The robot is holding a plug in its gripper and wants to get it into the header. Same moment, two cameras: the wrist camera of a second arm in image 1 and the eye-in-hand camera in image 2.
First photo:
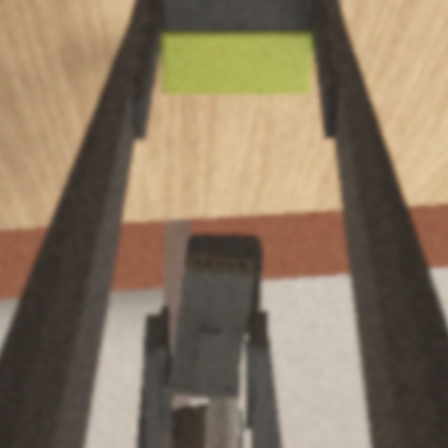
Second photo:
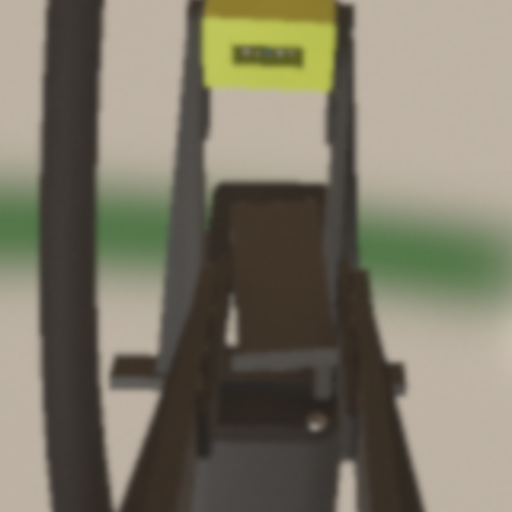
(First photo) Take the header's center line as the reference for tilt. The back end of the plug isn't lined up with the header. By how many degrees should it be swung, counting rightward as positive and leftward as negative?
+7°
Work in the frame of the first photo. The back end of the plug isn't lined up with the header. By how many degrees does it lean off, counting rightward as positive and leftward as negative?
-7°
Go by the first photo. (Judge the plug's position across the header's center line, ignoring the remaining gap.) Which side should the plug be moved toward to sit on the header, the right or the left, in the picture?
right
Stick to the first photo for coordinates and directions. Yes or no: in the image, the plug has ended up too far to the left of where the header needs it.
Yes
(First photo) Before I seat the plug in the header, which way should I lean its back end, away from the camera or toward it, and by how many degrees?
Away from the camera, by 10 degrees.
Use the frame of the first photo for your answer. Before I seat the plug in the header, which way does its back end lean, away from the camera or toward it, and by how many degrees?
Toward the camera, by 10 degrees.
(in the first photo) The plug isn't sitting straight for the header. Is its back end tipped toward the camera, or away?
Toward
